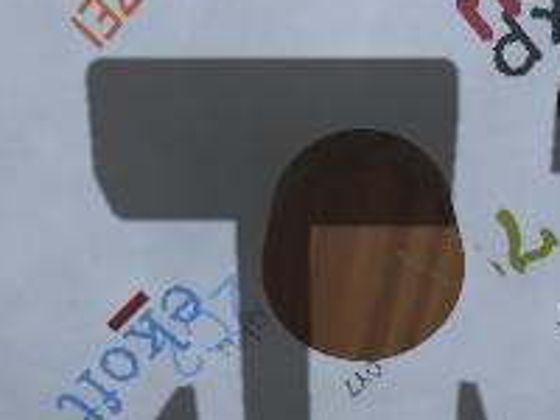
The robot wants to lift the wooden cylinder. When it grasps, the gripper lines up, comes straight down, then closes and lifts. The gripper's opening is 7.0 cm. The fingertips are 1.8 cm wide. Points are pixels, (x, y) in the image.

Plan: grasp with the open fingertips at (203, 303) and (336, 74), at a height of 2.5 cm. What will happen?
It slips out as the fingers close.
